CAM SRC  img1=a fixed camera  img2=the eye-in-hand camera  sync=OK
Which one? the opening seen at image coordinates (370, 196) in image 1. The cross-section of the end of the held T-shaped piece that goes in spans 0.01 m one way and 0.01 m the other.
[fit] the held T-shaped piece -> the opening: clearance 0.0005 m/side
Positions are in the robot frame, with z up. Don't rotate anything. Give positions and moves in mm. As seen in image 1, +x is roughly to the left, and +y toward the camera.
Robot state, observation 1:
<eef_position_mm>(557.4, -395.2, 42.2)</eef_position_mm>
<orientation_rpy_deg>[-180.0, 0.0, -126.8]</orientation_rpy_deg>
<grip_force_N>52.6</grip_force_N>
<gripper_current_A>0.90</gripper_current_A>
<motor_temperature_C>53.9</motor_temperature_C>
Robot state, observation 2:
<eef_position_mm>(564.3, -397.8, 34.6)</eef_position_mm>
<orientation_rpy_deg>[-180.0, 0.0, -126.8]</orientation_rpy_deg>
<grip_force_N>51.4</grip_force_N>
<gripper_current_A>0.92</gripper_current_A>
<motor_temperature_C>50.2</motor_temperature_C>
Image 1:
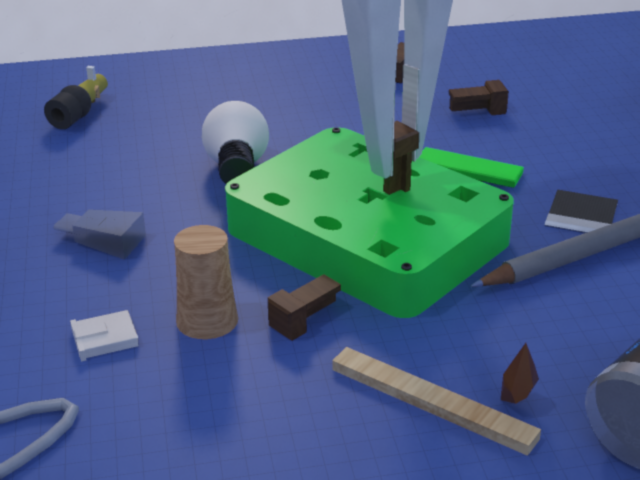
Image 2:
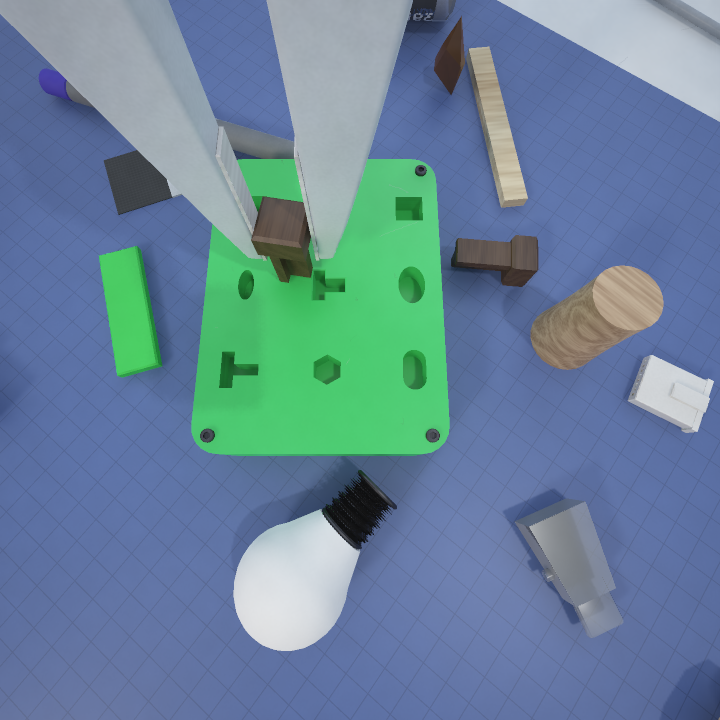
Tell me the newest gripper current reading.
0.92 A
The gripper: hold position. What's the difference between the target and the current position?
(0.0, 0.0, 0.0)
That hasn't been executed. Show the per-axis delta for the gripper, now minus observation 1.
(6.9, -2.6, -7.6)
